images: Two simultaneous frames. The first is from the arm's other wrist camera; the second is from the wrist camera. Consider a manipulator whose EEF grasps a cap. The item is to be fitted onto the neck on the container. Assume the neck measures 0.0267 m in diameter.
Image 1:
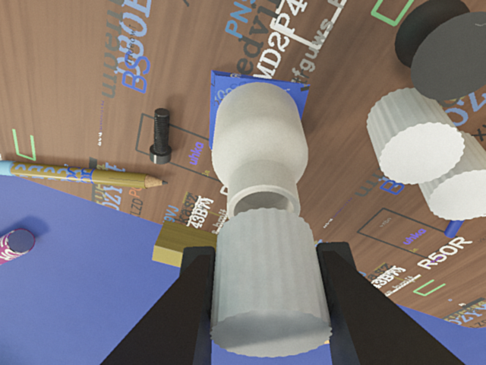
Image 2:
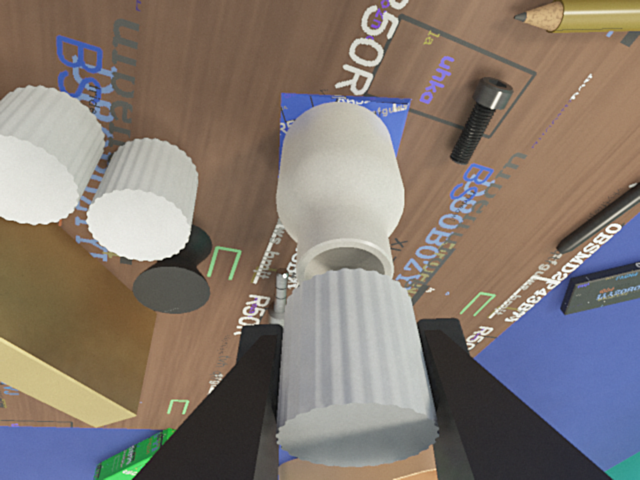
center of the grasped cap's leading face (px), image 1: (264, 239)
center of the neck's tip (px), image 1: (263, 212)
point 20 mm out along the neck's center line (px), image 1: (266, 260)
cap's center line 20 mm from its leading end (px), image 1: (268, 296)
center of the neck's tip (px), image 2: (344, 275)
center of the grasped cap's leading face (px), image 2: (347, 311)
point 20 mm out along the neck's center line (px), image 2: (348, 338)
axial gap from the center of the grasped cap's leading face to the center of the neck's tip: 12.0 mm
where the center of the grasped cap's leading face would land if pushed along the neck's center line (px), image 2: (345, 275)
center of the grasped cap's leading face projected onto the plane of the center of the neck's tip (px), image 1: (262, 212)
